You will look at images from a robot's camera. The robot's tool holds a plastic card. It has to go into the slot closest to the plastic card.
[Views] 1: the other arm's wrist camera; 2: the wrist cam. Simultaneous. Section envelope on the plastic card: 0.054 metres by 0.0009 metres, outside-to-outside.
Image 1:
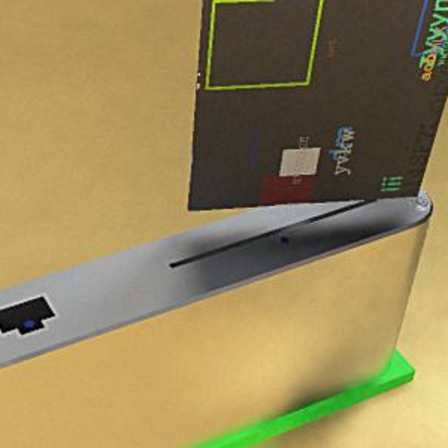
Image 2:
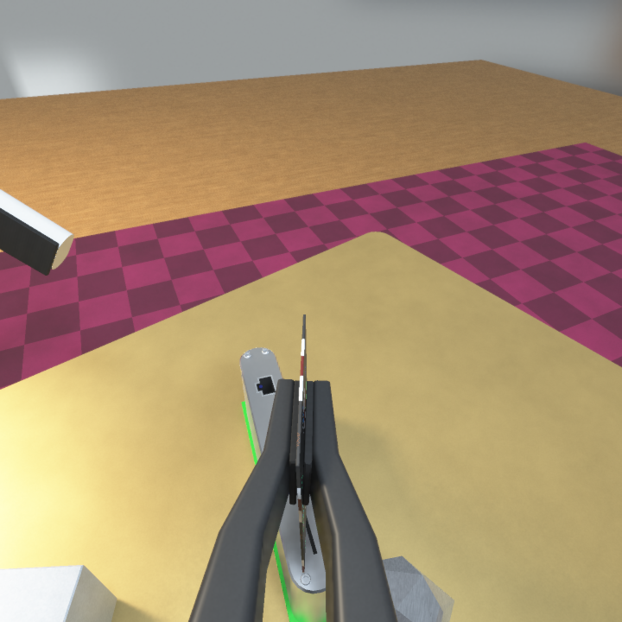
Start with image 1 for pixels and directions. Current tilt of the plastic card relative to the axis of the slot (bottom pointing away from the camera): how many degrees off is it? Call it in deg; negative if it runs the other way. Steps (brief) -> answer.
Bottom at (303, 203)
30 mm back along its center line: (325, 85)
If it were straight, that would be at (321, 84)
The difference has a component of 0.9 px towards the camera
At about 2.62 px/mm, that's 0.9 / 2.62 = 0.3 mm
Its top leans asin(0.3 / 30) = 1° that way, so its bottom points away from the camera
Final answer: 1
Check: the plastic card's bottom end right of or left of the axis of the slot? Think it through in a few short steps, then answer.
Bottom at (303, 203), slot at (276, 231)
Gap along the axis ≈ 4.3 mm
Pushed straight in, it lands at (301, 218)
Its miss has a component of 23.1 px right
Scale that way ≈ 4.36 px/mm
Offset = 23.1 / 4.36 = 5.3 mm
Final answer: Right
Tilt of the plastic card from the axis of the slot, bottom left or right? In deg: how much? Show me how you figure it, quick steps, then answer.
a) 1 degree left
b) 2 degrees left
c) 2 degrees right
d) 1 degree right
Bottom at (303, 203)
30 mm back along its center line: (325, 85)
If it were straight, that would be at (321, 84)
The difference has a component of 4.7 px right
At about 4.91 px/mm, that's 4.7 / 4.91 = 1.0 mm
Its top leans asin(1.0 / 30) = 2° that way, so its bottom points left
Final answer: b
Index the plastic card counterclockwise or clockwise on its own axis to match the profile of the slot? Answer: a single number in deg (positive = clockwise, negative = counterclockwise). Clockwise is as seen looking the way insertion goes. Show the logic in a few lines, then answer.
Across its bottom, its midline runs from (193, 210) to (411, 196)
Matched to the slot, that would run from (205, 233) to (395, 175)
So it's rolled about 18° clockwise
Final answer: -18
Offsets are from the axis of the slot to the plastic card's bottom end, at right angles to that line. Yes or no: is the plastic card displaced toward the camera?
No
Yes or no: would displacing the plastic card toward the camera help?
Yes
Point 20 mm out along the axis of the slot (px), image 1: (285, 157)
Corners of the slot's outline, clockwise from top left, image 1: (171, 263), (371, 198), (375, 201), (174, 267)
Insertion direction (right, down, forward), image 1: [0.00, 0.64, 0.77]
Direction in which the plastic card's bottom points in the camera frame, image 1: [-0.03, 0.63, 0.78]
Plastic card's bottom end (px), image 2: (305, 501)
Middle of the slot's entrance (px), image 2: (297, 490)
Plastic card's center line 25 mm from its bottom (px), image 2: (304, 474)
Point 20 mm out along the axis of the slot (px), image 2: (296, 468)
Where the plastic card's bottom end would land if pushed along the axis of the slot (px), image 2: (305, 505)
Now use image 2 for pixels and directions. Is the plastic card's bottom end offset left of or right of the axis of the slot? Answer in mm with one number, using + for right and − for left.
3.7
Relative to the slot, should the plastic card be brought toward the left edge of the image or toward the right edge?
It should be brought toward the left edge.
